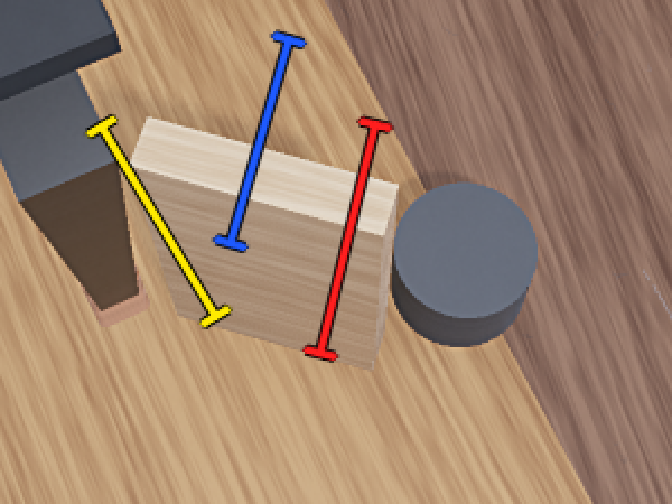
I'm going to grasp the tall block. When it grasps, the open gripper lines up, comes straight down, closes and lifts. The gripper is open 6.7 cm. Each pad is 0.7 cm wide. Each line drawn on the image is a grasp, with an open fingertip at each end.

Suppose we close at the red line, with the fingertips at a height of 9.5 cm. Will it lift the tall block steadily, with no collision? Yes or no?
Yes
